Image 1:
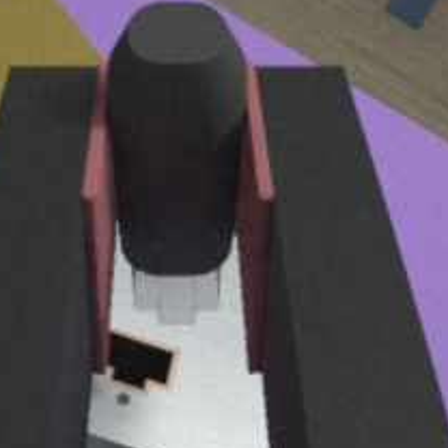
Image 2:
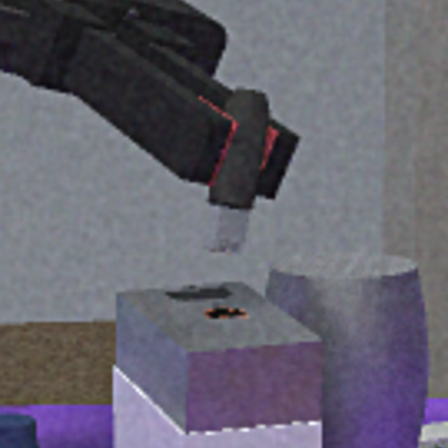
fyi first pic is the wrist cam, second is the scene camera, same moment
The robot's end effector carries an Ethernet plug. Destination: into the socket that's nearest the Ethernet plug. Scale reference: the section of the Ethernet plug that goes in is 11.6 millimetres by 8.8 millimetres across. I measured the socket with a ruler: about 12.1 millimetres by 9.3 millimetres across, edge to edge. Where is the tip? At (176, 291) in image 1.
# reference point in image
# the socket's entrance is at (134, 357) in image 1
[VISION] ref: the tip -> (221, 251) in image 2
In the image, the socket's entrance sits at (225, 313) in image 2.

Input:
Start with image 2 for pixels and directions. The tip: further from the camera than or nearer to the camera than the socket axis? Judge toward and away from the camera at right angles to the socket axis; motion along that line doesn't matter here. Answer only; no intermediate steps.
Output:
further
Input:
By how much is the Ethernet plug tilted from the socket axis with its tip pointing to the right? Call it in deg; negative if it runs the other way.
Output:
-8
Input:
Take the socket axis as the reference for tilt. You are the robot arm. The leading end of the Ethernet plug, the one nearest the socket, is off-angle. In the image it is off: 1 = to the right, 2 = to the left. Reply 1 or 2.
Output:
2
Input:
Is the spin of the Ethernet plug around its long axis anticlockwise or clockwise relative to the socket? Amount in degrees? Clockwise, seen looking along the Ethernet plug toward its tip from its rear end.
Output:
12 degrees anticlockwise
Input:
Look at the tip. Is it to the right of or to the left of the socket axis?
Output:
left
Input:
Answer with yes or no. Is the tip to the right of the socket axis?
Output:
no
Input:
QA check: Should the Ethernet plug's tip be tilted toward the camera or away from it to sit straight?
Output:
The tip should be tilted 19° away from the camera.
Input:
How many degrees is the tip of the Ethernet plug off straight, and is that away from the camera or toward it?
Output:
19°, toward the camera
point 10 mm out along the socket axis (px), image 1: (152, 320)
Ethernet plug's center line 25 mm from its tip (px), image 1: (176, 193)
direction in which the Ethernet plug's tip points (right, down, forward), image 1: [0.00, 0.67, 0.75]
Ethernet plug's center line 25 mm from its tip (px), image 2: (235, 177)
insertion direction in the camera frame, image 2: [0.04, 0.95, 0.31]
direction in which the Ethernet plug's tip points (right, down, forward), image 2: [-0.17, 0.98, 0.02]
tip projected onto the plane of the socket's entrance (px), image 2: (219, 311)
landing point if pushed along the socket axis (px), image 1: (135, 372)
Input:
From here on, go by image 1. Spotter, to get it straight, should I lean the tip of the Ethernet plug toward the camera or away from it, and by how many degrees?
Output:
Toward the camera, 17°
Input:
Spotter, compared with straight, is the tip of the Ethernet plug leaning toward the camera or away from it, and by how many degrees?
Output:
Away from the camera, 17°
